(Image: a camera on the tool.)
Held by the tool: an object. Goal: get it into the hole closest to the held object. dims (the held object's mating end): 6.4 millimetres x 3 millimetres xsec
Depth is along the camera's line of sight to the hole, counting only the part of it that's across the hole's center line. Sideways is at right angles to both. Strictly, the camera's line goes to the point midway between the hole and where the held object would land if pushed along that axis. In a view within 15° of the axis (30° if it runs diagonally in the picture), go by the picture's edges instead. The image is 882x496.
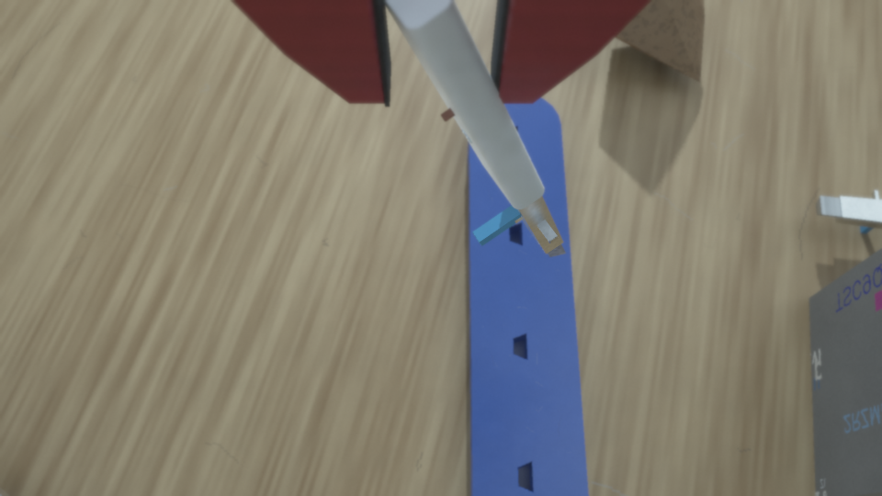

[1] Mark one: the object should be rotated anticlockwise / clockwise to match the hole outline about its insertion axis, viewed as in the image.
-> clockwise

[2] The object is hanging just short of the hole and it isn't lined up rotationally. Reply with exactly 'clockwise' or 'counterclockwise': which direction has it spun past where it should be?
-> counterclockwise

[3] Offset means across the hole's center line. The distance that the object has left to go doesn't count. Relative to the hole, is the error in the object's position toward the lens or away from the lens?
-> Away from the lens

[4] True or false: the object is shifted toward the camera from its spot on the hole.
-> False

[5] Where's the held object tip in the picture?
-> (551, 246)

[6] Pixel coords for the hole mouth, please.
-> (520, 346)

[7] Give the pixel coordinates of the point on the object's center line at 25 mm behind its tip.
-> (519, 188)

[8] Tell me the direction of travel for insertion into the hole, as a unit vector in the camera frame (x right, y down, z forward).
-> [0.00, 0.41, 0.91]

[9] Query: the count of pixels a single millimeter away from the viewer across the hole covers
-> 3.5

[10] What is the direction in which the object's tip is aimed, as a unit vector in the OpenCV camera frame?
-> [0.35, 0.38, 0.85]

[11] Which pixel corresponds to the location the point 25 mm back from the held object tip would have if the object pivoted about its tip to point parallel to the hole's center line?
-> (573, 184)

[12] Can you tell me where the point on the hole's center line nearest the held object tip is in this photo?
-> (552, 263)

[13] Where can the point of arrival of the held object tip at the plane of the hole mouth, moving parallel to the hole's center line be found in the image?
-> (519, 333)
